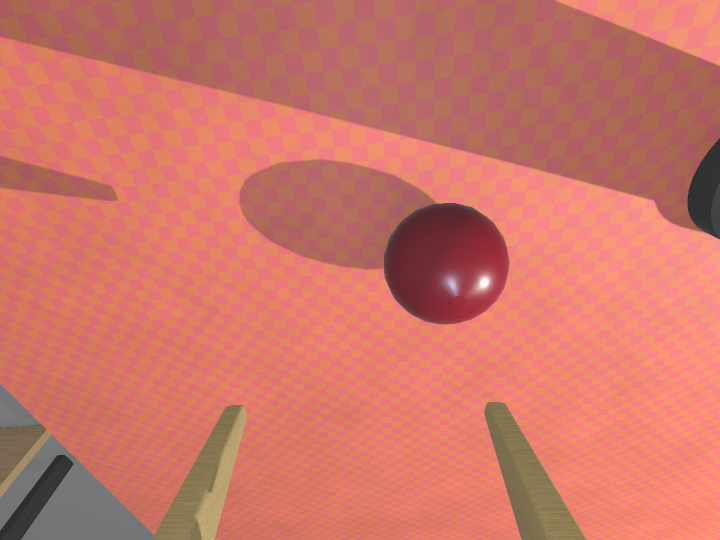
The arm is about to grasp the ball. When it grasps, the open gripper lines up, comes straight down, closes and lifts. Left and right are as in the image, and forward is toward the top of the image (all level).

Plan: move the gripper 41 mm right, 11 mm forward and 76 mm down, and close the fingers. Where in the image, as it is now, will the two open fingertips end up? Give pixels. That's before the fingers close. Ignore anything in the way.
[352, 279] and [519, 277]

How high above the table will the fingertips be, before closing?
44 mm

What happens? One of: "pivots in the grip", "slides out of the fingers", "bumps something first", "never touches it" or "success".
success

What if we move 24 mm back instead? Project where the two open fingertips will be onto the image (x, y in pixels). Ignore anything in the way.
[255, 445] and [474, 443]

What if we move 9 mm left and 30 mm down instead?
[245, 354] and [447, 351]

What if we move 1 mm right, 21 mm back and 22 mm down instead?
[268, 396] and [463, 394]

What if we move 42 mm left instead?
[137, 410] and [376, 408]
